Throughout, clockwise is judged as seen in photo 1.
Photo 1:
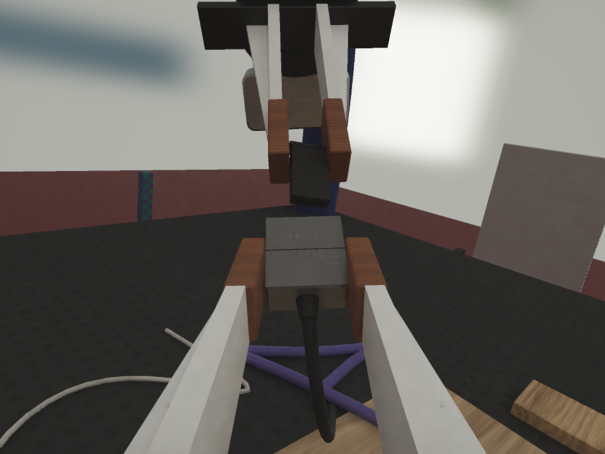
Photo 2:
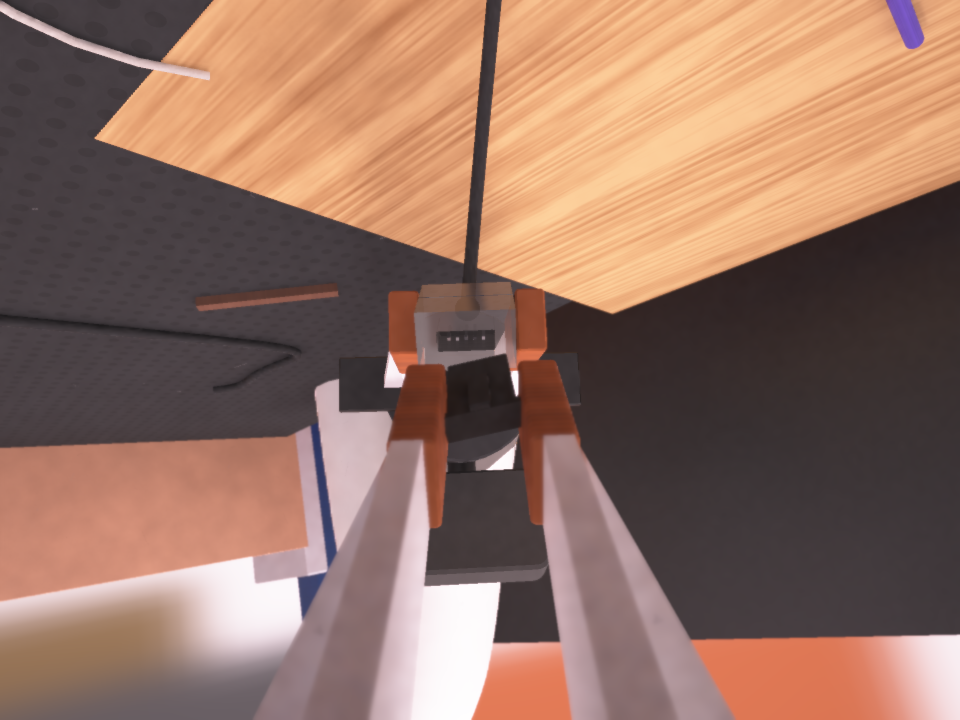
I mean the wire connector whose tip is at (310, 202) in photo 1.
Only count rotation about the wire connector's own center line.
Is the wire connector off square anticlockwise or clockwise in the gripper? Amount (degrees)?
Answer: clockwise, 11 degrees
